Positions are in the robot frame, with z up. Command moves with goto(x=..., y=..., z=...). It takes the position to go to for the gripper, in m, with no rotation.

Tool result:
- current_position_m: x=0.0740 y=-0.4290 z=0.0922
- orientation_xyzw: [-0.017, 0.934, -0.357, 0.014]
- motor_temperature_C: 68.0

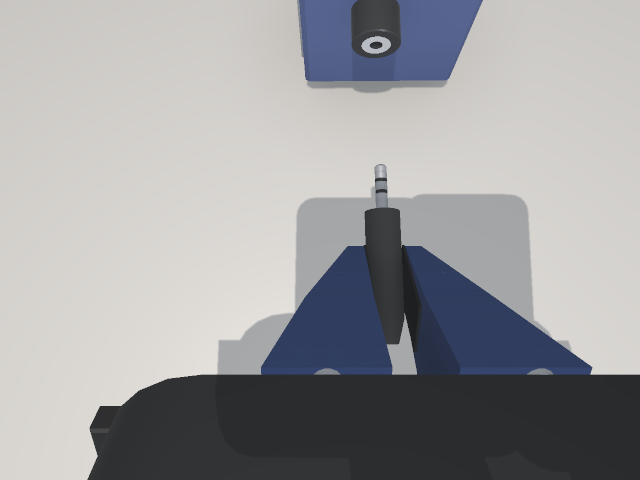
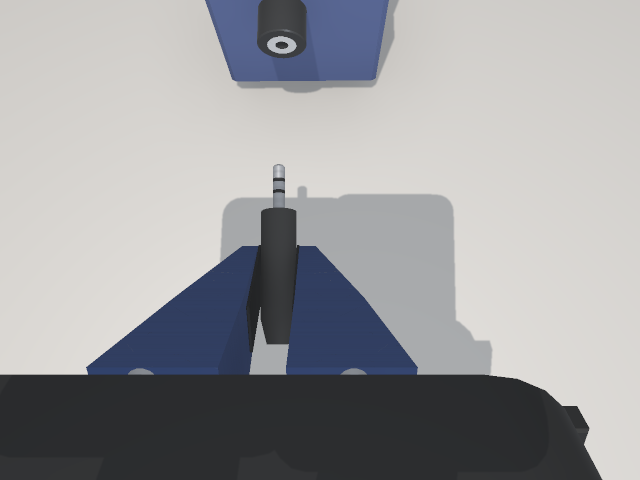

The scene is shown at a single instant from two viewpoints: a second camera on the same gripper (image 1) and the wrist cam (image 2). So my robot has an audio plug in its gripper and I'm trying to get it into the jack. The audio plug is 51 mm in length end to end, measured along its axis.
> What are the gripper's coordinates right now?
x=0.0740 y=-0.4290 z=0.0922

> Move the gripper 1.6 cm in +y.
goto(x=0.0740, y=-0.4130, z=0.0922)
